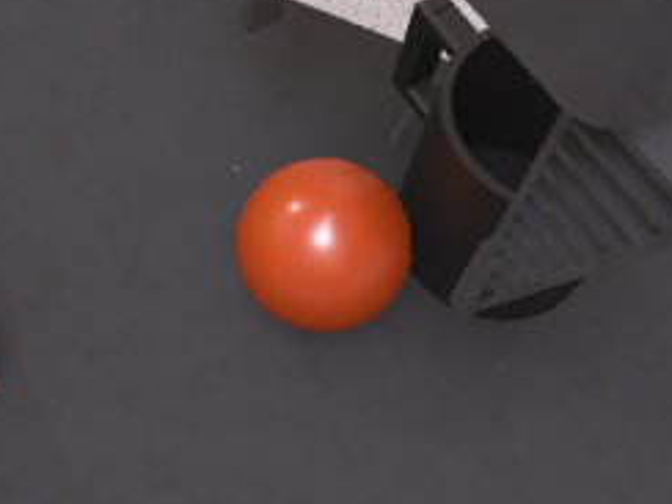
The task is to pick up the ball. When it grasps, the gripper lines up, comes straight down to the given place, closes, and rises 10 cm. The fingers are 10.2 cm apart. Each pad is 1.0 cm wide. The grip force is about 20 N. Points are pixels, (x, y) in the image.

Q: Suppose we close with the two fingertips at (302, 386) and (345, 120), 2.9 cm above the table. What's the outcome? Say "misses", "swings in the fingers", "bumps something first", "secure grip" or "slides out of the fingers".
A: secure grip
